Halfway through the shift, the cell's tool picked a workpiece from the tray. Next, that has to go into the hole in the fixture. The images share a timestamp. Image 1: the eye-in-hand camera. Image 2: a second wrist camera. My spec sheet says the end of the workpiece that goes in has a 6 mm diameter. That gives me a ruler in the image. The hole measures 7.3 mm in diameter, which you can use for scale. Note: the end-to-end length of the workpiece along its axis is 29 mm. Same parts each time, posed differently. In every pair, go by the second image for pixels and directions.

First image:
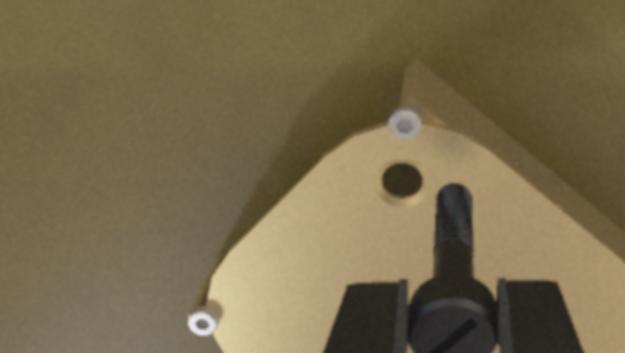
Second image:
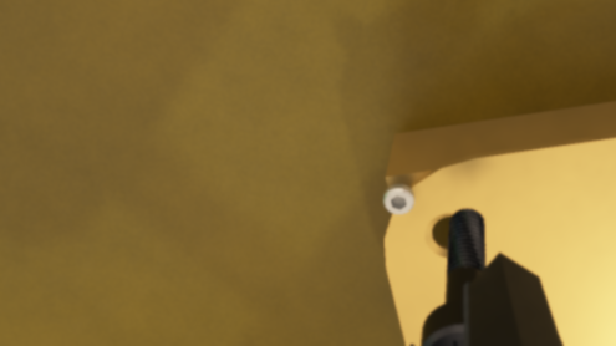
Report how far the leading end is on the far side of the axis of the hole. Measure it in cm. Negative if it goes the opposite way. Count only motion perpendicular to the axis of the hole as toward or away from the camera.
-0.94
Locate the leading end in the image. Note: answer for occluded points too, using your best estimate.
x=467, y=222
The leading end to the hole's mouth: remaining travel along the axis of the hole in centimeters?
0.88 cm

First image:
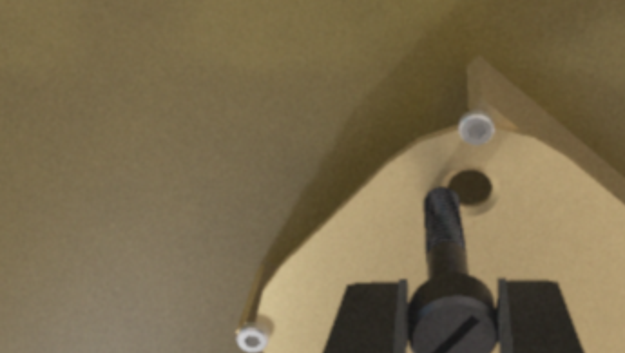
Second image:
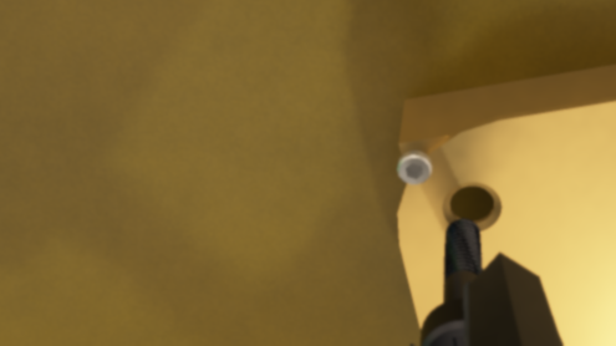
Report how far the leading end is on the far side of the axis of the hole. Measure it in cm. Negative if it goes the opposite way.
0.47
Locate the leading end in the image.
x=462, y=233
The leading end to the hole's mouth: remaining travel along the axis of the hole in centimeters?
0.04 cm
